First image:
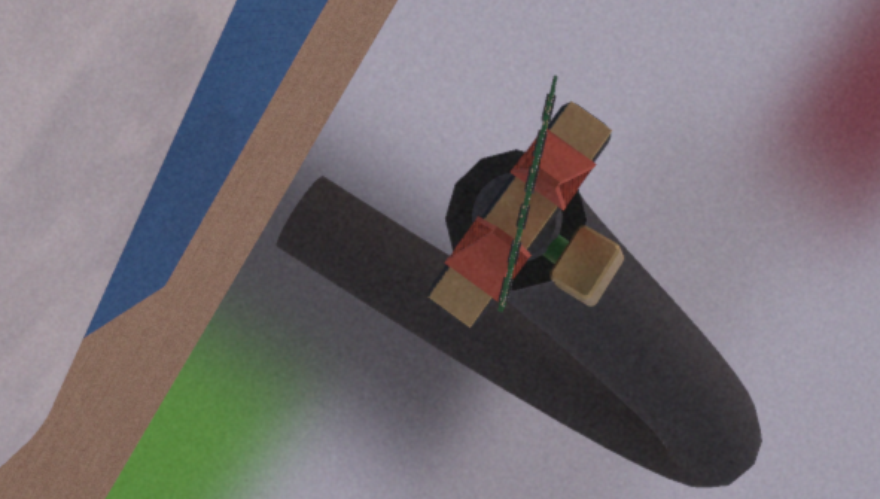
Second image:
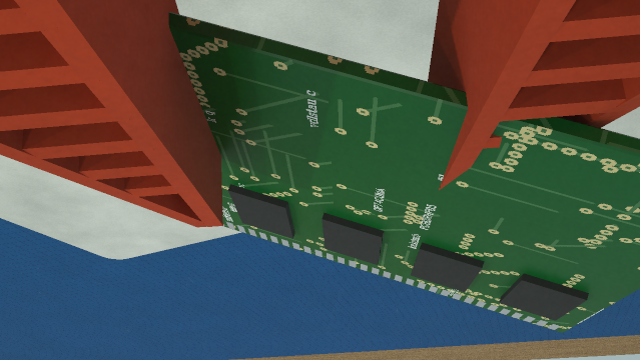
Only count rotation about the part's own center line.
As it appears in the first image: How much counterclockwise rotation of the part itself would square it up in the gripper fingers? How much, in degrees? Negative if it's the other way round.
-23
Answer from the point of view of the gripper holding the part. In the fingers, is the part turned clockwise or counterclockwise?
clockwise
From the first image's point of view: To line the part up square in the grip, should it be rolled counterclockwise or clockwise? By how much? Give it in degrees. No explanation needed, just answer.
23 degrees clockwise
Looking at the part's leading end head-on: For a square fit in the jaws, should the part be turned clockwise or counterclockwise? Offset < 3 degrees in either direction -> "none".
clockwise
